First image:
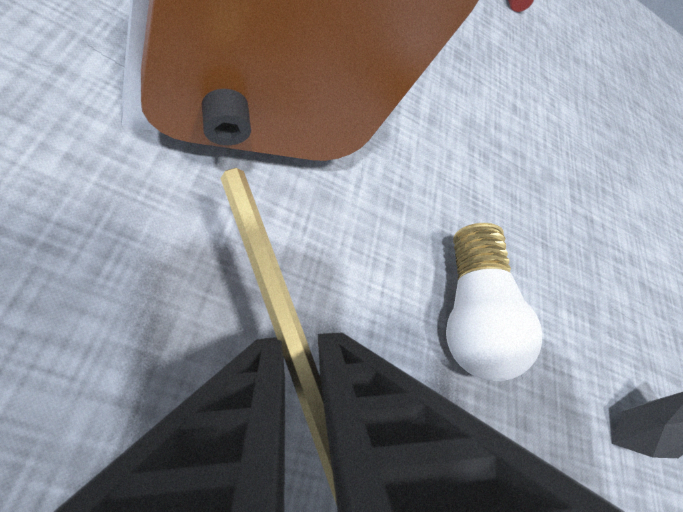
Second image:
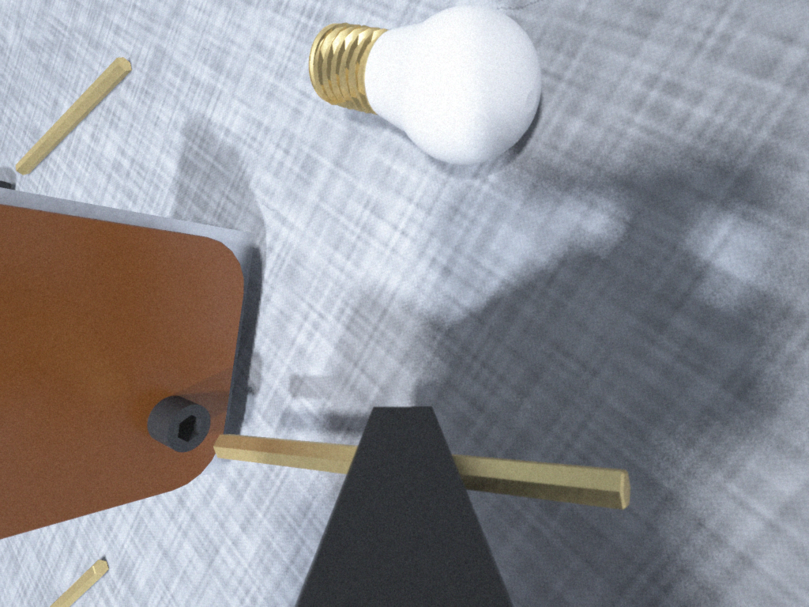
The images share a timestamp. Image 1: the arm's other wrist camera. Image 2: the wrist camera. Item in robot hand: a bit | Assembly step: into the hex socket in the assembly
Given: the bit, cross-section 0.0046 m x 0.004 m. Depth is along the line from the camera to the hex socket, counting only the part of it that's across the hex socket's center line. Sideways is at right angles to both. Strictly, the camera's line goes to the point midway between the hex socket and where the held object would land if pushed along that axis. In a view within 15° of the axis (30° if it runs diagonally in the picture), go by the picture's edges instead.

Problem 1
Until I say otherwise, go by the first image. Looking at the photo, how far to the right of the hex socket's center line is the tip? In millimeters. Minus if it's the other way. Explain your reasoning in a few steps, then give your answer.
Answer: Tip at [231, 173], hex socket at [227, 131]
Gap along the axis ≈ 10.2 mm
Pushed straight in, it lands at [227, 130]
Its miss has a component of 0.3 px to the right
Scale that way ≈ 5.15 px/mm
Offset = 0.3 / 5.15 = 0.1 mm
So: 0.1
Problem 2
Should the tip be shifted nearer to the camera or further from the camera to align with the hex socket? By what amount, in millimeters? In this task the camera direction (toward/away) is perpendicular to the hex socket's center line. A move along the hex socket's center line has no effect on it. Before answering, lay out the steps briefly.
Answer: The first image: tip at [231, 173], hex socket at [227, 131]
The second image: tip at [222, 445], hex socket at [189, 428]
Let g be the gap along the axis, d the offset away from the first image's camera, and s the offset to the right in the first image
s ≈ 0.1 mm
In the first image it looks 7.8 mm out along the axis: 0.78 g + 0.63 d = 7.8
In the second image it looks 0.1 mm across the axis (down is positive): -0.73 d - 0.68 s = 0.1
Solving: g = 10.2 mm, d = -0.2 mm
So: further, 0.2 mm
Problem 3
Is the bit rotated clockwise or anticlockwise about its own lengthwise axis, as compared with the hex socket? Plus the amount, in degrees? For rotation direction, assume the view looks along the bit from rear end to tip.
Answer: anticlockwise, 22°
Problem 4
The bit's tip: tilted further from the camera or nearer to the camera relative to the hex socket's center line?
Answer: nearer
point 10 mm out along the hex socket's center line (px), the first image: [231, 173]
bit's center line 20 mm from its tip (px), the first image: [266, 268]
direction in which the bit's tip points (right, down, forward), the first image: [-0.37, -0.90, 0.24]
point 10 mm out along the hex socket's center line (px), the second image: [223, 445]
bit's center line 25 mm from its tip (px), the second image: [329, 457]
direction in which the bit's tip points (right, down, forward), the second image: [-0.84, 0.07, 0.54]
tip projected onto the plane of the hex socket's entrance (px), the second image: [188, 428]
